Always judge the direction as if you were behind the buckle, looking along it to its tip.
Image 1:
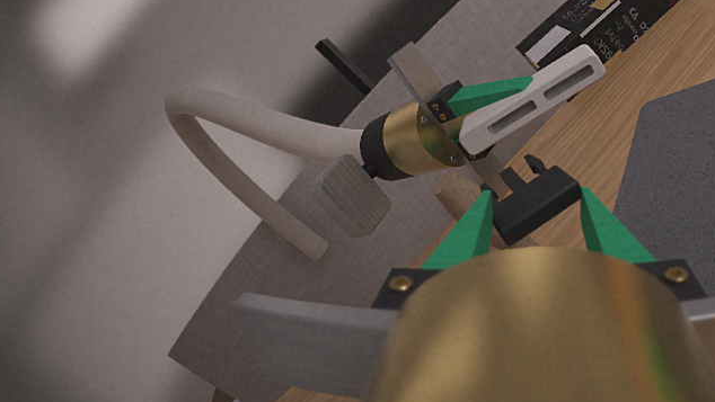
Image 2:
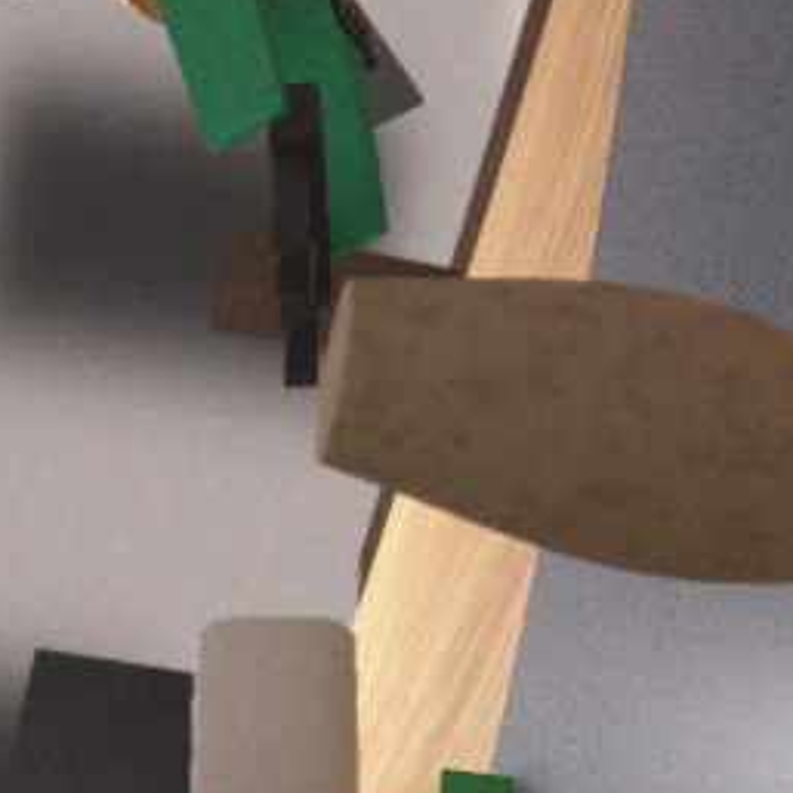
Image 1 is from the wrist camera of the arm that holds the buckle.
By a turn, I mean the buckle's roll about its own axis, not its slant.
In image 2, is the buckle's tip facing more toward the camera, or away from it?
Toward
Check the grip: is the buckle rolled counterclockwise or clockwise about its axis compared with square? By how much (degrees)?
27 degrees counterclockwise
